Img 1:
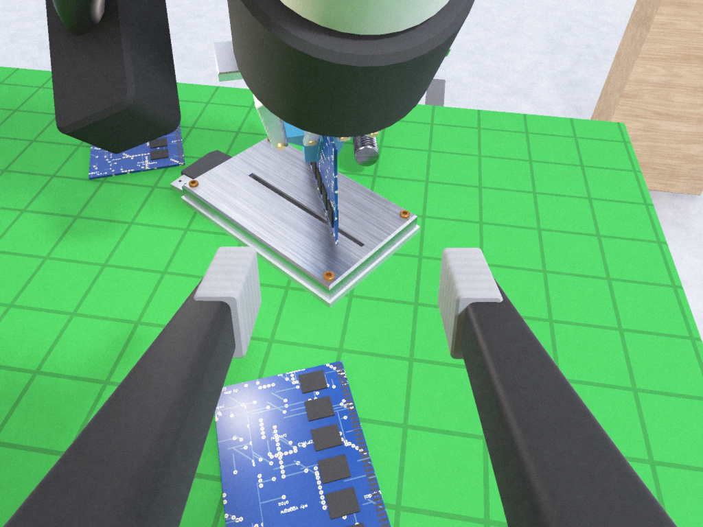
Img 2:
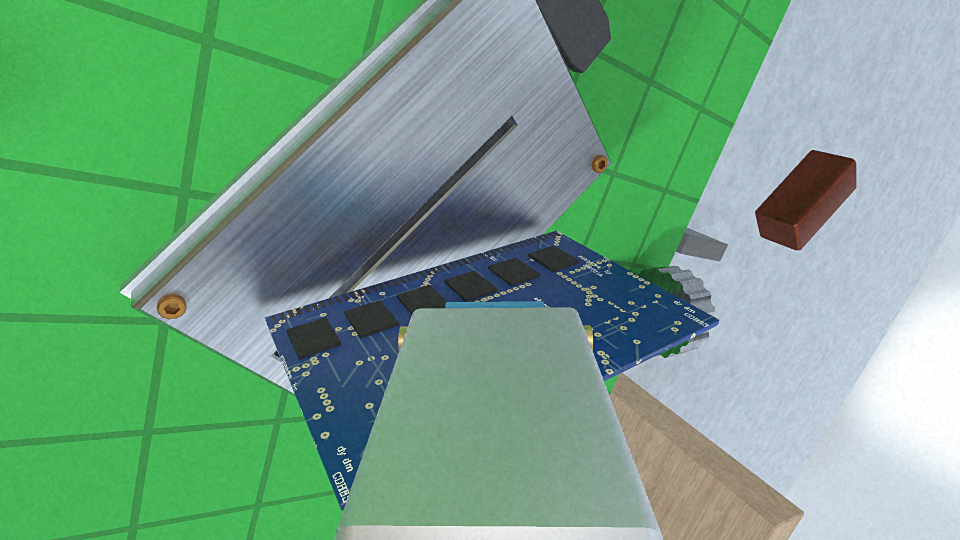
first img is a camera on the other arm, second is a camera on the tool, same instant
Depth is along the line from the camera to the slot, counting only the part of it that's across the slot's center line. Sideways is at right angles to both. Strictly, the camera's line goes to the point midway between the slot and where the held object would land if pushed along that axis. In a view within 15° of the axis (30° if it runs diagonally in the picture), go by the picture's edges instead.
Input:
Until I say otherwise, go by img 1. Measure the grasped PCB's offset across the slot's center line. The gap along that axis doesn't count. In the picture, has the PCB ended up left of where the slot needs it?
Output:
No
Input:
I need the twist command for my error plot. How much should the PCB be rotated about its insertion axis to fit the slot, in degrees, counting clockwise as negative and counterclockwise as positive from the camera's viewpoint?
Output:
34°
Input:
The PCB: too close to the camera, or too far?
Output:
Too far
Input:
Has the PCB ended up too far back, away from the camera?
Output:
Yes
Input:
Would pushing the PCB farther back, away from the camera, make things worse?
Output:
Yes
